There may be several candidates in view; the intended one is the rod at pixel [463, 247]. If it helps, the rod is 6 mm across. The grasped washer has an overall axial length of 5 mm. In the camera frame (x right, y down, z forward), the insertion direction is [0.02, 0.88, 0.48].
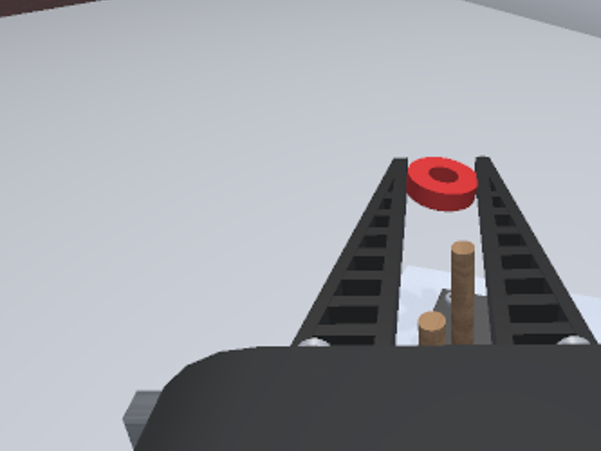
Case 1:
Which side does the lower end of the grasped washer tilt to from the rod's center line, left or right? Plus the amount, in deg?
10° left

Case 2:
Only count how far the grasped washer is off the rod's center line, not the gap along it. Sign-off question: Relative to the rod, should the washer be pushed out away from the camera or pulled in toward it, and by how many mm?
In toward the camera, 8.9 mm

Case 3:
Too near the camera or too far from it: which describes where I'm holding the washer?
Too far from it.

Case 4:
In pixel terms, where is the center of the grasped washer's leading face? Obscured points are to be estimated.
(440, 192)

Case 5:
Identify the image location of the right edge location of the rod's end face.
(475, 247)

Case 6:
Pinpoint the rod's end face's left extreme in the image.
(451, 247)

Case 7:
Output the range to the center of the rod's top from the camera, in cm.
16.2 cm

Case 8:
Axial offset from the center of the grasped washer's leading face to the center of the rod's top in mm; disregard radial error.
10.8 mm

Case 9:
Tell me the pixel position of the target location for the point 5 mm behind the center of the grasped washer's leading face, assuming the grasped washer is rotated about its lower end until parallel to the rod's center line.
(439, 175)

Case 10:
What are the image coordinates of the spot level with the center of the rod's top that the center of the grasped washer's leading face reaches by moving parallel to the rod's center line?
(440, 227)
